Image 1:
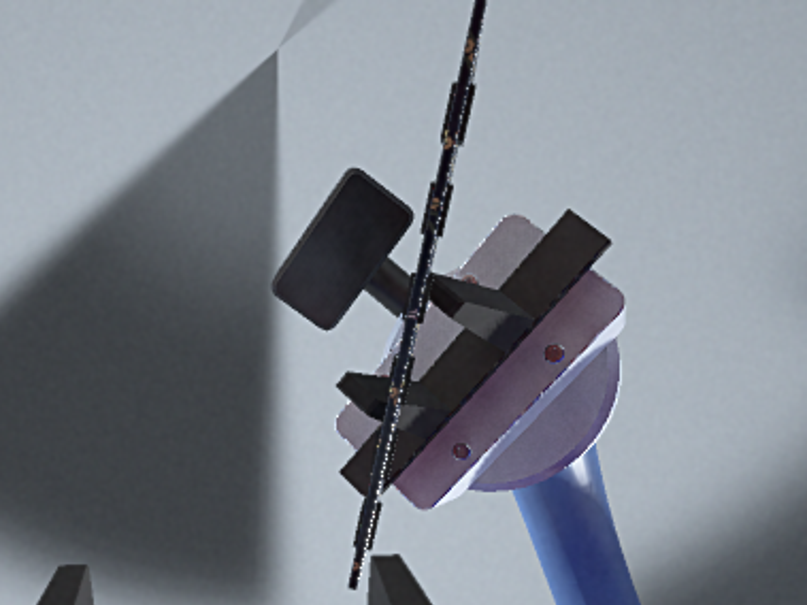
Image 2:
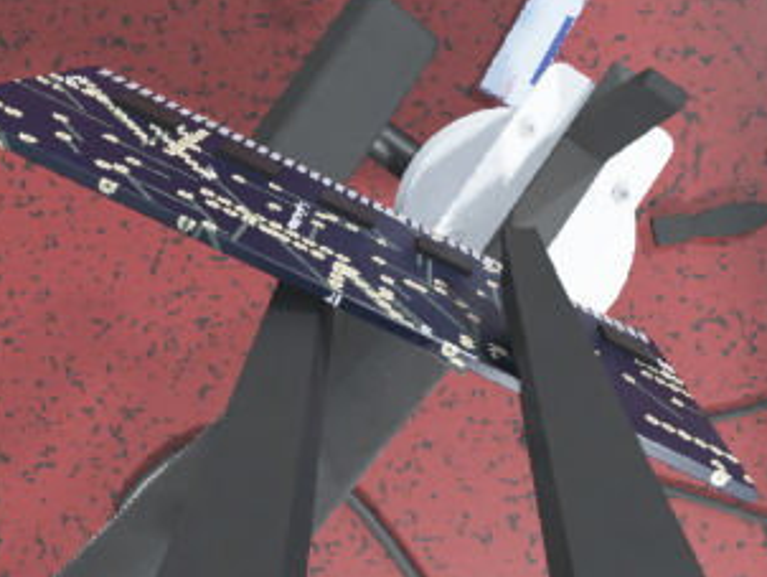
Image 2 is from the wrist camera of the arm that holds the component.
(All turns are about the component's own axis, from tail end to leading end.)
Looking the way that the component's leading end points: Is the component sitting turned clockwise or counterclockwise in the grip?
clockwise

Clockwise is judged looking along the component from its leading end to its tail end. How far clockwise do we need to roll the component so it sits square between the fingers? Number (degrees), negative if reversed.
+29
